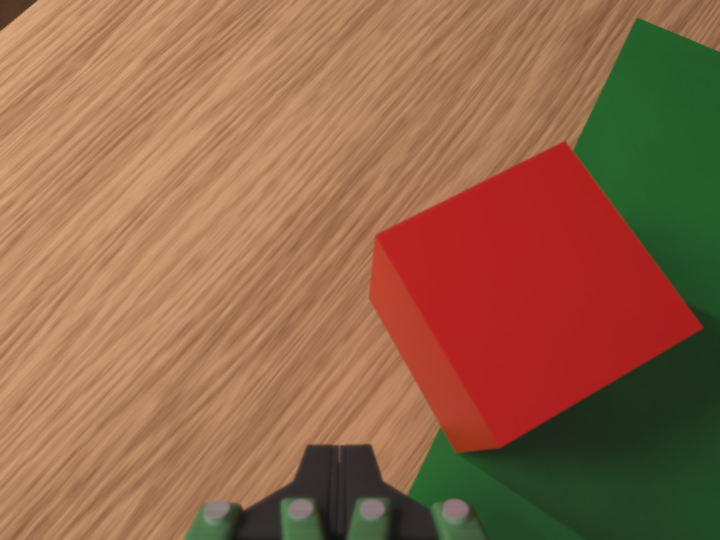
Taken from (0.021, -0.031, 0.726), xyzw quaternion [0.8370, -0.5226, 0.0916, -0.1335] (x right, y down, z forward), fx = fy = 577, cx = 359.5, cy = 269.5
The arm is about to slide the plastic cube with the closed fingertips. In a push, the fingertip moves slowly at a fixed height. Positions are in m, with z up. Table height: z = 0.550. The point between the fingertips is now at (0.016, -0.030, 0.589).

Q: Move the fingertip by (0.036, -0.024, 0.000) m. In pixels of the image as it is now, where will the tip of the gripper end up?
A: (498, 383)

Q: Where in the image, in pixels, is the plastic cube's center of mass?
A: (505, 310)

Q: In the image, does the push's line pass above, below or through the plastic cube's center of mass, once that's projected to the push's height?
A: Below it

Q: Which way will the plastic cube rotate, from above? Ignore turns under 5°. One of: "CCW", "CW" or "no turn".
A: CCW

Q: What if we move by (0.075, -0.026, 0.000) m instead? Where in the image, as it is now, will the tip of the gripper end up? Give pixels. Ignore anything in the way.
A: (563, 249)

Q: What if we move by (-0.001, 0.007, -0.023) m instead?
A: (316, 471)
